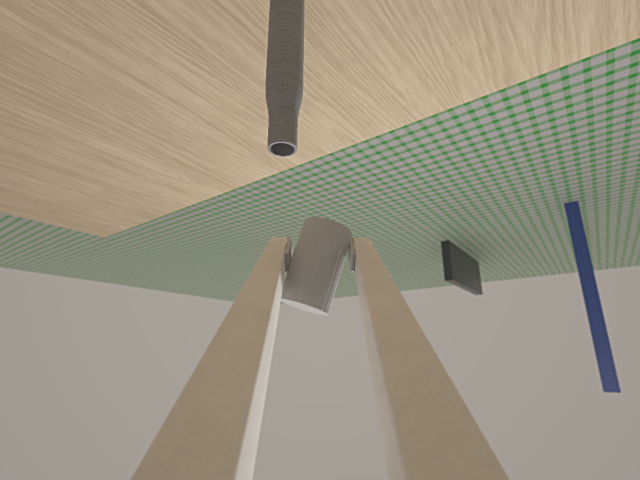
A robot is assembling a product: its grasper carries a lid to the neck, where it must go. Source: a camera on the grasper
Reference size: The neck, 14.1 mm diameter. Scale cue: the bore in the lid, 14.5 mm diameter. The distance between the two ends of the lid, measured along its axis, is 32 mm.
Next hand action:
Tilt the lid's back end 17° right, pivoting on its leading end. Move the lid 20.0 mm left and 19.2 mm away from the camera. Then push it straight on.
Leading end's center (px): (328, 227)
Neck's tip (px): (282, 149)
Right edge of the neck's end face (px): (297, 150)
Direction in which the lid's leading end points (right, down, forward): [0.29, -0.91, 0.29]
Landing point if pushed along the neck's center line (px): (327, 126)
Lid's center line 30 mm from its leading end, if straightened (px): (328, 305)
